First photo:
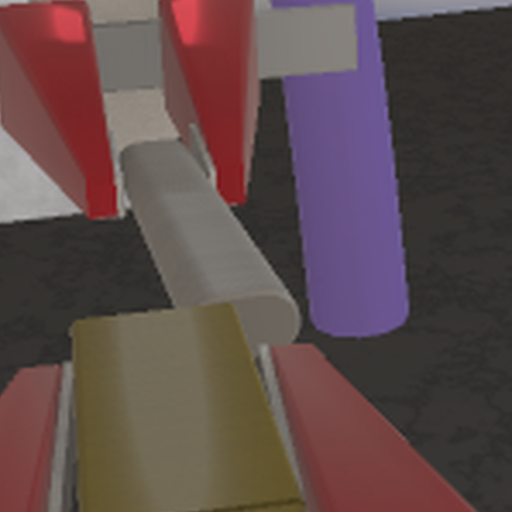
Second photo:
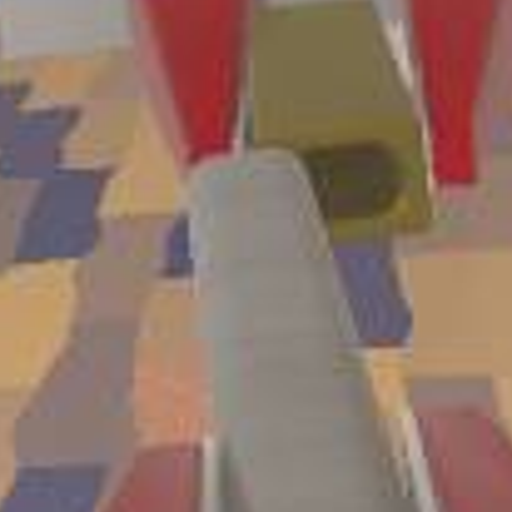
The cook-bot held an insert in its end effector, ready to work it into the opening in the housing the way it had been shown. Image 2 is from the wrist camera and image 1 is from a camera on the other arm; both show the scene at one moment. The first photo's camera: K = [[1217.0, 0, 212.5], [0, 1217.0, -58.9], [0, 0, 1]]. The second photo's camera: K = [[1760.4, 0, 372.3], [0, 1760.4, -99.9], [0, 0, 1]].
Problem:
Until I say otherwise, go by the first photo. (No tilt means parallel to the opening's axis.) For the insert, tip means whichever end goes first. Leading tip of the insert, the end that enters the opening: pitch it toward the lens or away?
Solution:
Away

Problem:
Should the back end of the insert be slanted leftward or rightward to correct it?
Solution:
It should be slanted rightward.

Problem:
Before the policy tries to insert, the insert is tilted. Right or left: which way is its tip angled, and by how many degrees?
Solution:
Right, 4 degrees

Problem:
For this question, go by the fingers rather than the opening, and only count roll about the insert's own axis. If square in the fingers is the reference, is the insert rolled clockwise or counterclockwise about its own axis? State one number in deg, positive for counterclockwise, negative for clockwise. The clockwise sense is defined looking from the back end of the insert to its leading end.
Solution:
0
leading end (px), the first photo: (245, 327)
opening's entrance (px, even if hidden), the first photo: (157, 365)
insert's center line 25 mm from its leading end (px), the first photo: (210, 265)
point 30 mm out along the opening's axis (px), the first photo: (139, 272)
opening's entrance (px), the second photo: (344, 185)
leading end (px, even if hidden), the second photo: (246, 184)
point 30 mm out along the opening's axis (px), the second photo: (364, 276)
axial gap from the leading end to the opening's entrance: 2.5 mm
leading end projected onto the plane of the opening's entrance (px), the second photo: (245, 178)
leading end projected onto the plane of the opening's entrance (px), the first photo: (248, 336)

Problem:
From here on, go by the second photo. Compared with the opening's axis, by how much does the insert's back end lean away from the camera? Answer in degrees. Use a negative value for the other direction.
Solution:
3

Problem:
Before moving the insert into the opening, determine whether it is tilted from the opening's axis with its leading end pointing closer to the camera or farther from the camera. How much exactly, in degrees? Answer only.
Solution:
3 deg closer
